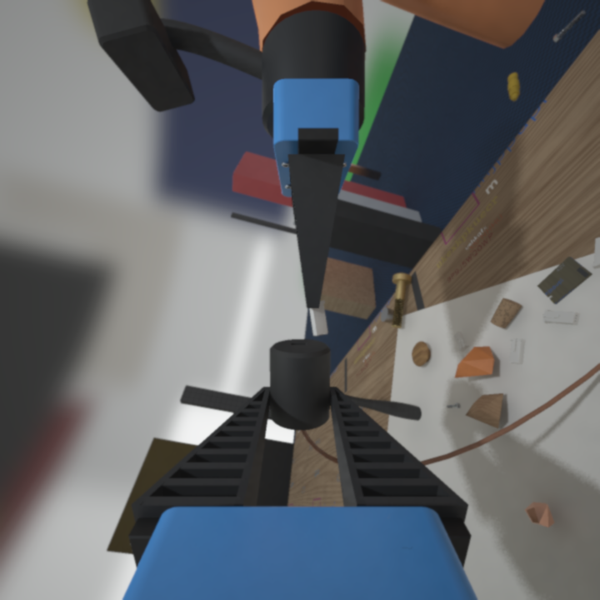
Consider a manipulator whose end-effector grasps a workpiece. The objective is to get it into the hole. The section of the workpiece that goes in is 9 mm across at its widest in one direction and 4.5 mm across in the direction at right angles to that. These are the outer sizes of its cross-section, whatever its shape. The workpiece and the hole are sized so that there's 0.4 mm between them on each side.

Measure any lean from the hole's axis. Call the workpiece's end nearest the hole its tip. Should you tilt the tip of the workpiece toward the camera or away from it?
away

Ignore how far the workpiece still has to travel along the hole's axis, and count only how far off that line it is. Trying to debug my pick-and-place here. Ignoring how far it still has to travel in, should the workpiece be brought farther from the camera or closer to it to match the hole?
Closer

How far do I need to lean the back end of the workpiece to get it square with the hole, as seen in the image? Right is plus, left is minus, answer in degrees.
8.7°

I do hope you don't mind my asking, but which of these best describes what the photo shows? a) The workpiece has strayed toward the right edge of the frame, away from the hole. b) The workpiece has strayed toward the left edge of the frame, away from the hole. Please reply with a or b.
a

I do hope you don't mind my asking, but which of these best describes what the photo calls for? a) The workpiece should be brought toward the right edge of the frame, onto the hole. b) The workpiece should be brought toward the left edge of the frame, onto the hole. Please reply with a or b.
b

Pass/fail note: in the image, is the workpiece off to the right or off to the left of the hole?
Off to the right
